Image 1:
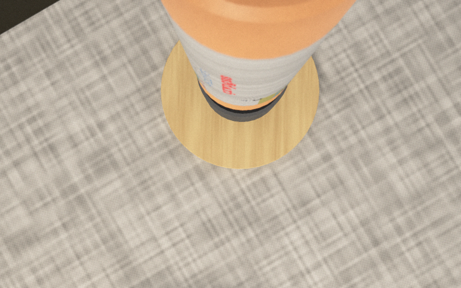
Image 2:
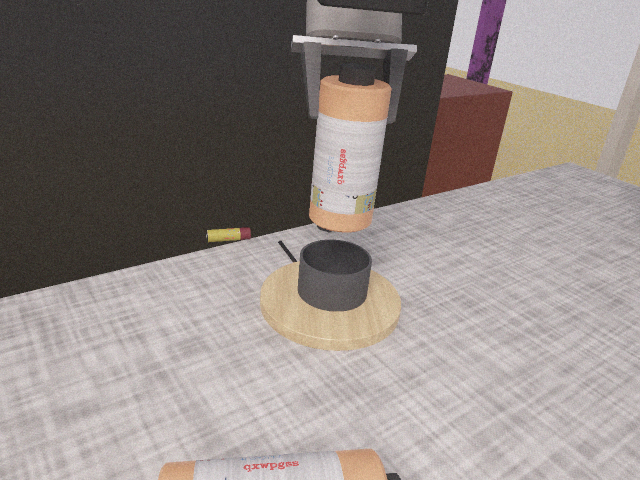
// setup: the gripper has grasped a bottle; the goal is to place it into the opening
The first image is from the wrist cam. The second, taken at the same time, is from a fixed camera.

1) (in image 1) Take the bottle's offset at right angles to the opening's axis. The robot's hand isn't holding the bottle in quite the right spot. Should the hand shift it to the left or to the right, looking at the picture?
It should shift it to the right.
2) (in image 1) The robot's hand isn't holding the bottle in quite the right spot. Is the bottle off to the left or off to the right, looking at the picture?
It's off to the left.
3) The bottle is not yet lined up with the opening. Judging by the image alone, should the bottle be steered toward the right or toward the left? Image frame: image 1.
Toward the right
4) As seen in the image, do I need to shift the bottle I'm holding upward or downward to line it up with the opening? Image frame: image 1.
upward
